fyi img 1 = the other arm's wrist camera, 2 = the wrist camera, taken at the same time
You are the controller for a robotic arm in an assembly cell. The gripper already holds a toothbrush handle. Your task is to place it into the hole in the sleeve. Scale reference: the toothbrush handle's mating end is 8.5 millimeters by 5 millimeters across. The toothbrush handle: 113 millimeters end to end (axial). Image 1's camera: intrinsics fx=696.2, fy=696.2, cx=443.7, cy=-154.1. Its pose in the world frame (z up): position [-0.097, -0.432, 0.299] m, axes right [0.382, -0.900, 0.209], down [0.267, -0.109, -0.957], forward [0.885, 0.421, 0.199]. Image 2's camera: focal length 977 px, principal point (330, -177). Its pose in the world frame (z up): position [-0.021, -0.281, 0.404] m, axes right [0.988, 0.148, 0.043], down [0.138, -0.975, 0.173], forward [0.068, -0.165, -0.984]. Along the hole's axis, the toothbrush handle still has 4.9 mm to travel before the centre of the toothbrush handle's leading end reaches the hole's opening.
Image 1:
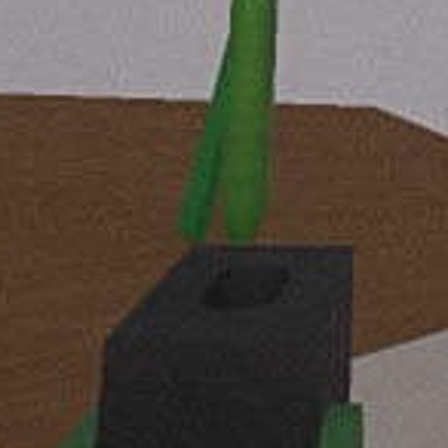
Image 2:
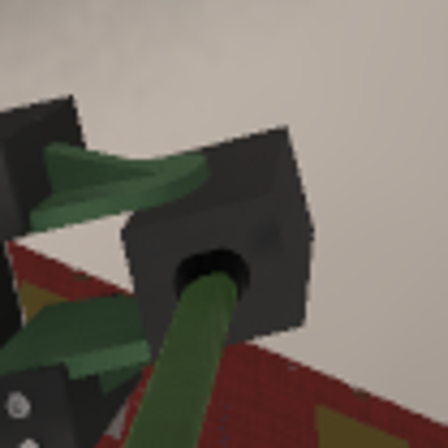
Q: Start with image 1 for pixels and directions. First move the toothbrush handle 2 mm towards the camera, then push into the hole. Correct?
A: Yes. It's already straight, so go ahead.
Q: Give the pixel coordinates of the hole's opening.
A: (247, 285)
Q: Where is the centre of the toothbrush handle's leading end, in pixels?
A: (243, 236)
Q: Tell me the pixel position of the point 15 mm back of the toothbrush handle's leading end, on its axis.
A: (250, 106)
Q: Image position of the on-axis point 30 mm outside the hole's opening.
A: (260, 24)
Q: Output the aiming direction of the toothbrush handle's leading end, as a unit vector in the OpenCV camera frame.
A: [0.00, 0.98, -0.19]
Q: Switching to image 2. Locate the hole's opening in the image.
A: (211, 279)
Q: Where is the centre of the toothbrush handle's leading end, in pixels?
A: (213, 283)
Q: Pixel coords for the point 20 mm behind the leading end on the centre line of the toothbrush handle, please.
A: (192, 349)
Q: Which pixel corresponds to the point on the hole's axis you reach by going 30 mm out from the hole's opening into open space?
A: (177, 380)
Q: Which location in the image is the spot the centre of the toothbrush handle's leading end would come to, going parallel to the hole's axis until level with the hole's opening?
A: (217, 270)
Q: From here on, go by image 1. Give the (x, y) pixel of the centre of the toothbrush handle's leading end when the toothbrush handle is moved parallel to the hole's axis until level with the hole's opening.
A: (241, 280)
